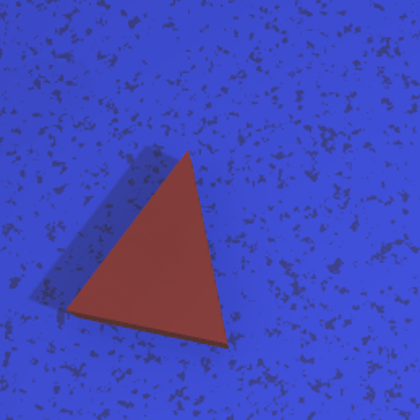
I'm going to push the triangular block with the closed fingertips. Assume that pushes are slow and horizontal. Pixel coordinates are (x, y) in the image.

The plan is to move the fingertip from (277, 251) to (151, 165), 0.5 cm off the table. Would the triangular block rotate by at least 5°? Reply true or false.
true
